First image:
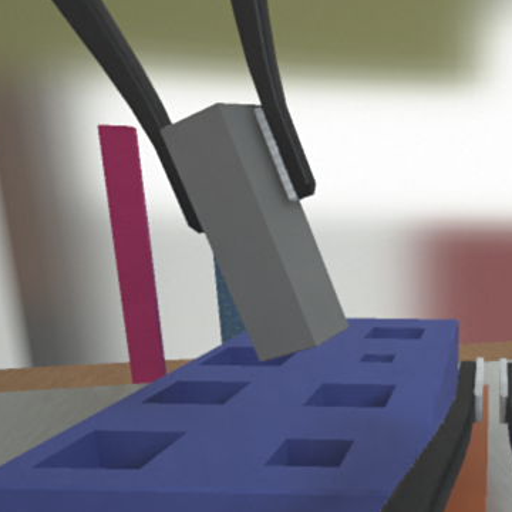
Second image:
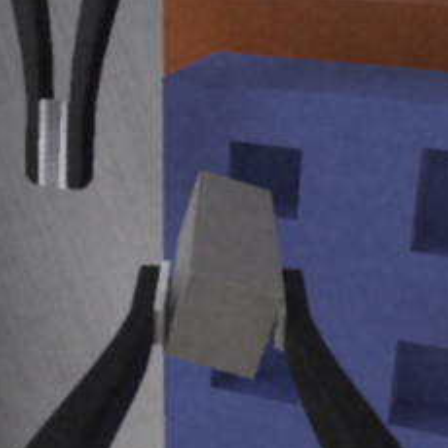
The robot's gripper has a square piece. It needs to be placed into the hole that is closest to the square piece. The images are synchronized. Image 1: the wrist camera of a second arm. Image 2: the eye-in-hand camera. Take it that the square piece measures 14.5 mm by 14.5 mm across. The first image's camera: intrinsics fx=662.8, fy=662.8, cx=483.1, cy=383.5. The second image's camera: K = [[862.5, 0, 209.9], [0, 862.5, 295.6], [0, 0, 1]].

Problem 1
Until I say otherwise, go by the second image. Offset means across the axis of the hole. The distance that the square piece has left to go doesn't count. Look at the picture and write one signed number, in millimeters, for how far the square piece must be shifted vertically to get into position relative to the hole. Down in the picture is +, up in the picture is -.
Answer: +1 mm

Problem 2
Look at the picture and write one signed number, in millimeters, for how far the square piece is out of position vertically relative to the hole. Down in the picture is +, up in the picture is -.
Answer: -1 mm

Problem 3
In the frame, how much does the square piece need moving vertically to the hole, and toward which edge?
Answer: 1 mm, toward the bottom edge

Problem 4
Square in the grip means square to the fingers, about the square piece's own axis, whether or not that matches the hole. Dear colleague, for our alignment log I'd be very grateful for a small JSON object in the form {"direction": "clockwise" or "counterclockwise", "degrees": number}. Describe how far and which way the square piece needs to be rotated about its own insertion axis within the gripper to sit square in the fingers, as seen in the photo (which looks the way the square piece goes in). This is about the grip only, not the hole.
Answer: {"direction": "counterclockwise", "degrees": 16}

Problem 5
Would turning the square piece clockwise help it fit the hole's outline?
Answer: No.

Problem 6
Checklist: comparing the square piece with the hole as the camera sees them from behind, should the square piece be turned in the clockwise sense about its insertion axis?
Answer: No

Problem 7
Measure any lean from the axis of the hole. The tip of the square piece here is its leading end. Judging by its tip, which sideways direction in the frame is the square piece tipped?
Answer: Left

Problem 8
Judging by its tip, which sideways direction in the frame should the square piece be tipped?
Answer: Right

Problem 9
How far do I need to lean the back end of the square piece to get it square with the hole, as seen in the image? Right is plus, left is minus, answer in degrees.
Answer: -19°
